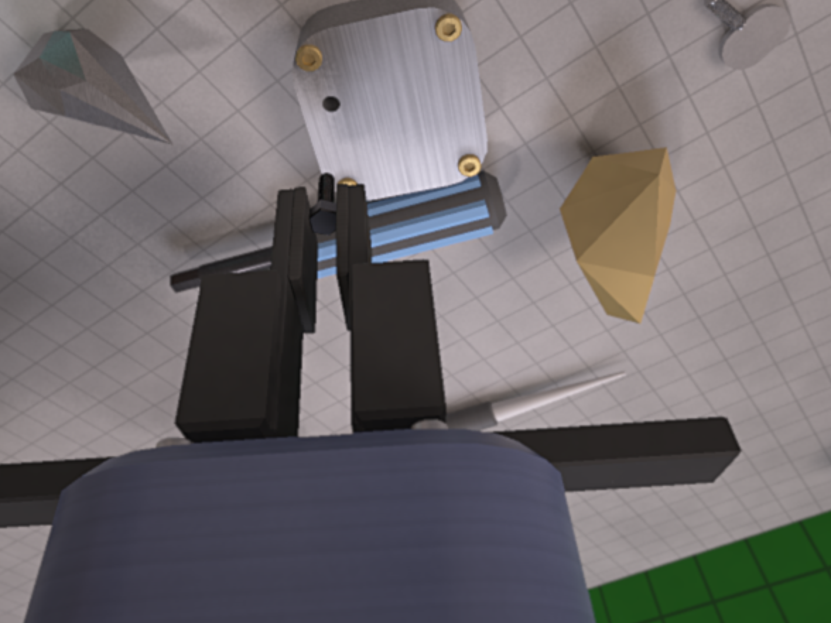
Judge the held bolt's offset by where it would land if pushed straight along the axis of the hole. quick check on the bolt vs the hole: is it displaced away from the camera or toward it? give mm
away from the camera, 12.7 mm
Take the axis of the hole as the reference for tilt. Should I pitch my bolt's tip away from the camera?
No.
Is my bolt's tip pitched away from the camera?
Yes.
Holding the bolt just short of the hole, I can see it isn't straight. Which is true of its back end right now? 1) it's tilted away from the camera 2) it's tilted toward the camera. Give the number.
2
